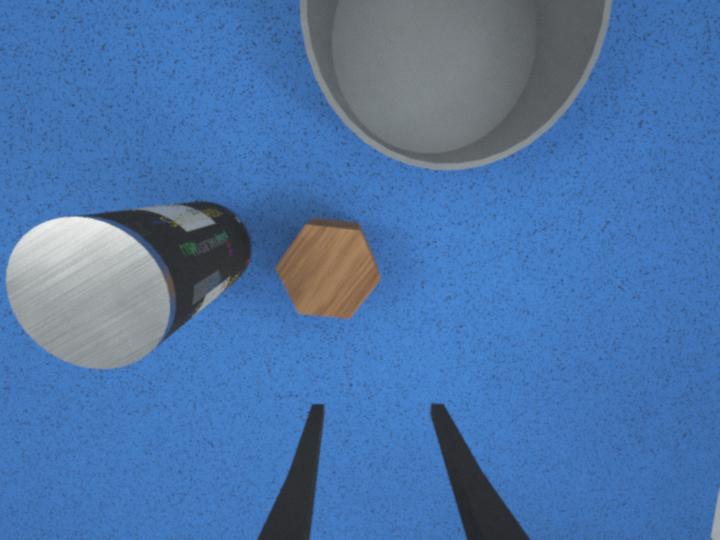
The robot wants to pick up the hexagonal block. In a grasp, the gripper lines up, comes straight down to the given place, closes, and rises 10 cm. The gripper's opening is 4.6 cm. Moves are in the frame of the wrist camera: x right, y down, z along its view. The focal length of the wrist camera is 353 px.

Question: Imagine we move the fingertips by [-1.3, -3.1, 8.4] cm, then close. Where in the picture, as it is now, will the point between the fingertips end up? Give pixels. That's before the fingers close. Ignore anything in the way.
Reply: [351, 313]

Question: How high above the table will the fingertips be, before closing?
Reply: 4.0 cm

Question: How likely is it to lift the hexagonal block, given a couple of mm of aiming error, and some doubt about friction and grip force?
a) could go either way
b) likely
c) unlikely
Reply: c

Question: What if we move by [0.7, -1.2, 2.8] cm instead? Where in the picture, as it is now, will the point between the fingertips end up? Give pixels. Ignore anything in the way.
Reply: [387, 363]

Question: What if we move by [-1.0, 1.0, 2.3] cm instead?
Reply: [356, 410]

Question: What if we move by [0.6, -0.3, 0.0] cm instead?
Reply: [390, 401]

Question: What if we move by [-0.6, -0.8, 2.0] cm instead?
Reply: [363, 376]

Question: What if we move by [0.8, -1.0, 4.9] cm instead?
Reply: [388, 357]

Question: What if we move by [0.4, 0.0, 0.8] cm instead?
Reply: [385, 402]

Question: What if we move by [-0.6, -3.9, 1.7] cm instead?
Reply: [364, 314]

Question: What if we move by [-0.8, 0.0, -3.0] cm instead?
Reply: [359, 443]
